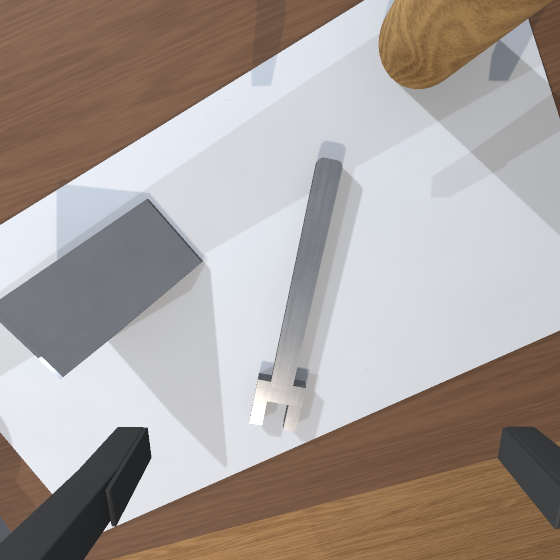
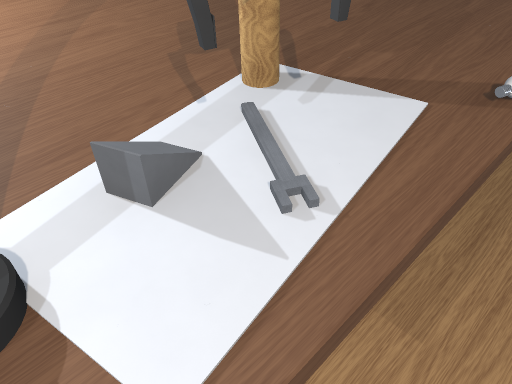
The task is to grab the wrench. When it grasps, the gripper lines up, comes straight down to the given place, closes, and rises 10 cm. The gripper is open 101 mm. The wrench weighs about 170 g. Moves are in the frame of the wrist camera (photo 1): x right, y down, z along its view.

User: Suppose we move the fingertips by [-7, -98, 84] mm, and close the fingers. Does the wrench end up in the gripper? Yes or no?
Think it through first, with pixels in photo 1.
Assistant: Open fingertips: [198, 186] and [384, 184]
Their height above the table: 5 mm
Way in: clear.
The fingers overlap it by 3 mm from their tips.
Width at the pads: 13 mm
Once gripped, the pads press on it head-on.
Weight: about 170 g
Center of mass: [296, 316], 77 mm horizontally from the middle of where it's gripped
The pads can hold that.
Answer: Yes
